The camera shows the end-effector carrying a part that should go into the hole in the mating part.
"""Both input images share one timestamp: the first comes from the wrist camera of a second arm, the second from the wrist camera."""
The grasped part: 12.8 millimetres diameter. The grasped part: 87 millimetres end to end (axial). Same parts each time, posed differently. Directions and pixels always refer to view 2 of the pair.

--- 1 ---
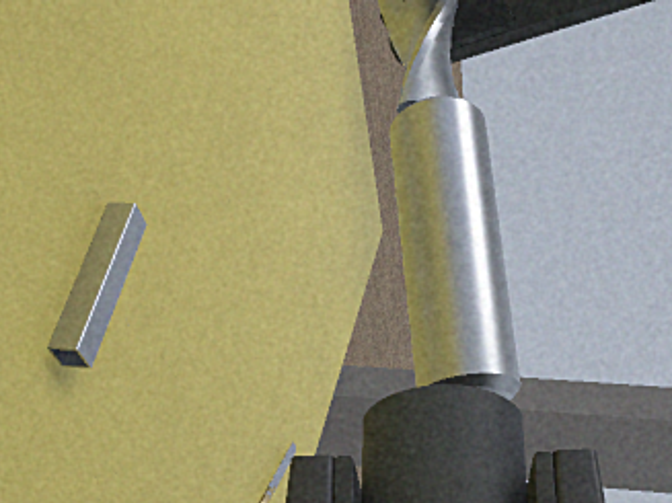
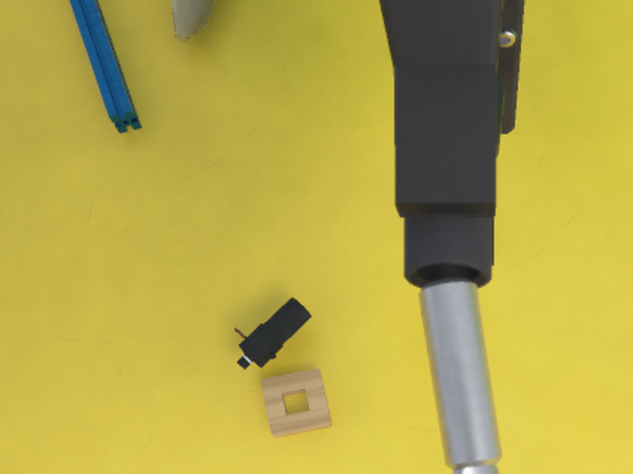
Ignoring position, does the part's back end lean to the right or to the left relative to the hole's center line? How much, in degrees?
right, 9°
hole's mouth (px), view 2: (448, 278)
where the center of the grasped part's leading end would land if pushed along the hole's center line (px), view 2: (446, 272)
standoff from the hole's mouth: 2.6 mm

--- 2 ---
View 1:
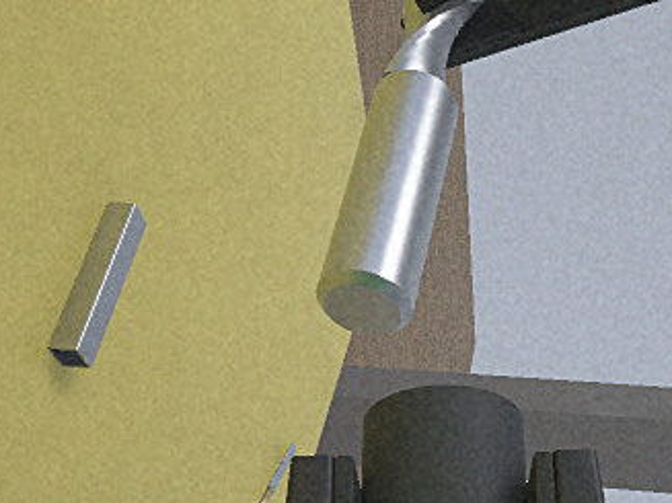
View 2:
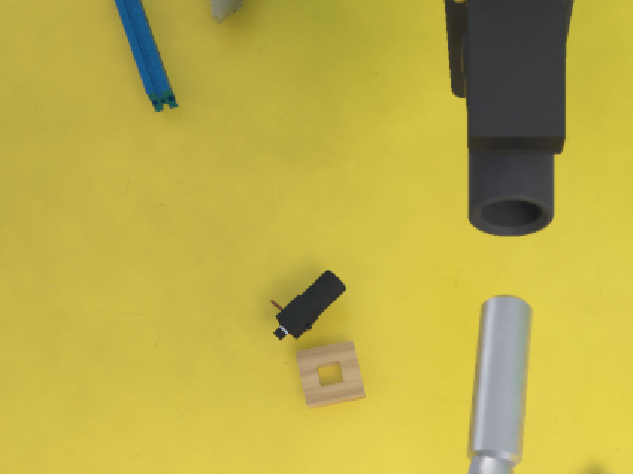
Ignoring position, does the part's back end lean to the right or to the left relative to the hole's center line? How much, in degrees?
left, 5°
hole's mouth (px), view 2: (511, 218)
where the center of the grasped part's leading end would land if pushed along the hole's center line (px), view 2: (507, 237)
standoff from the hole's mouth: 16.3 mm

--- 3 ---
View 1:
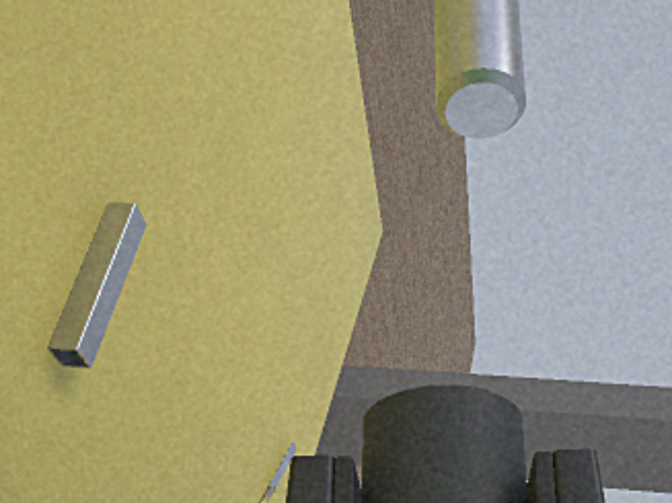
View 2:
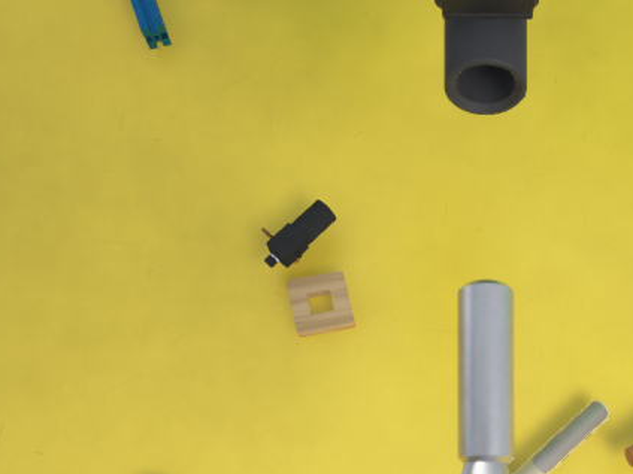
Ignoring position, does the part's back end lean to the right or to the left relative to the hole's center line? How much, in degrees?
0°
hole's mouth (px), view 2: (485, 90)
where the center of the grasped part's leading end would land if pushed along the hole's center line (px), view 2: (486, 70)
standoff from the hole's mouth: 48.4 mm

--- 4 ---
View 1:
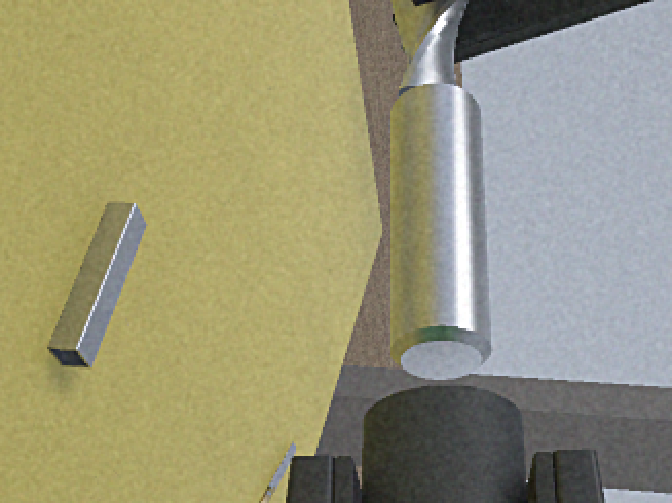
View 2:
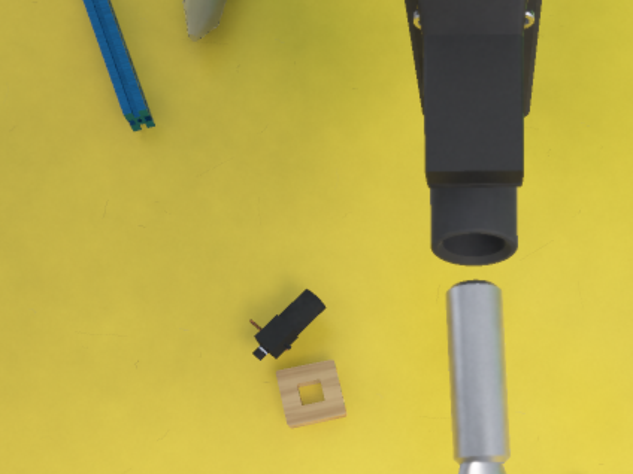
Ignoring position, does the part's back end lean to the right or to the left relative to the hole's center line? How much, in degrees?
right, 2°
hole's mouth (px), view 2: (474, 249)
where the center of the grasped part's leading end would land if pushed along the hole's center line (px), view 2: (473, 249)
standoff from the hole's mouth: 8.5 mm

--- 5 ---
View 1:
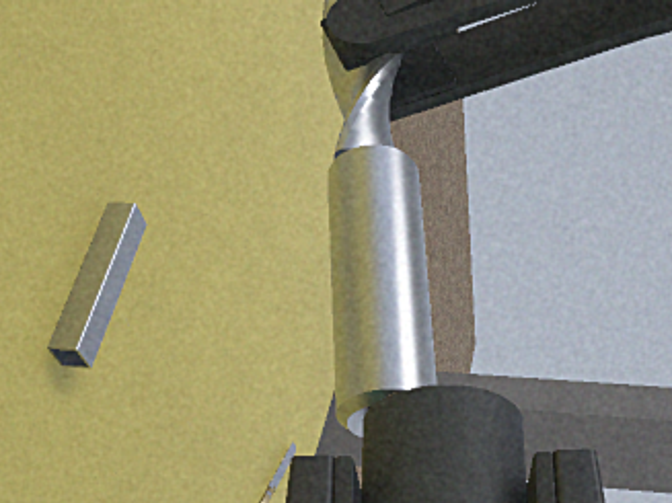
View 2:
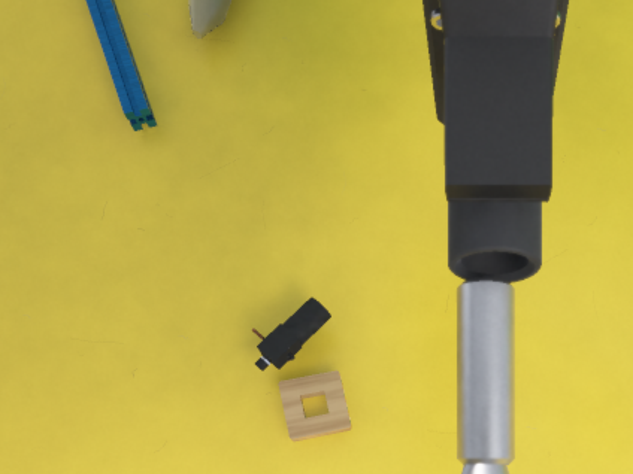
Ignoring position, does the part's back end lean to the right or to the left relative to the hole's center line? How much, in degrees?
0°
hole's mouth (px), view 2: (494, 268)
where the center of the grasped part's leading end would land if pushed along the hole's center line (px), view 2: (485, 279)
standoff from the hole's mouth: 0.9 mm

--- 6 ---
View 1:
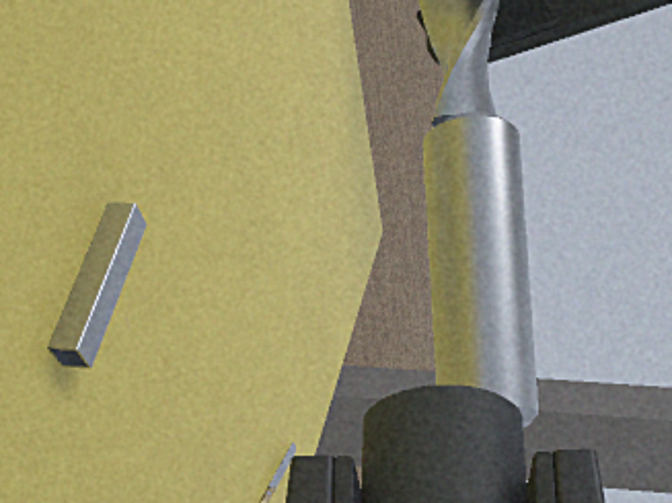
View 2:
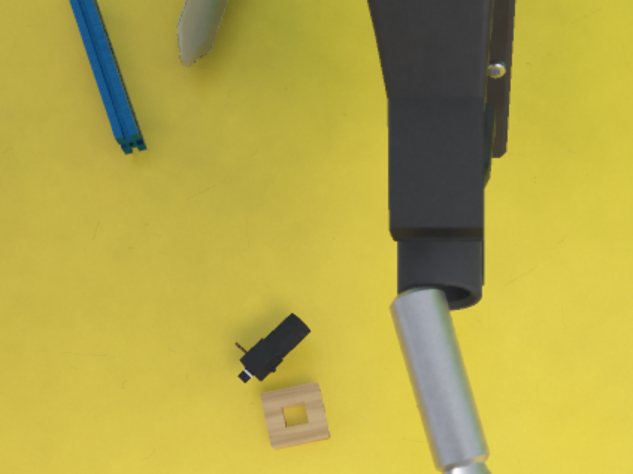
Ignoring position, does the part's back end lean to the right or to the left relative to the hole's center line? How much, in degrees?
right, 16°
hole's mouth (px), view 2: (439, 298)
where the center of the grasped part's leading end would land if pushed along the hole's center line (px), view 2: (415, 288)
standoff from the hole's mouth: 1.6 mm
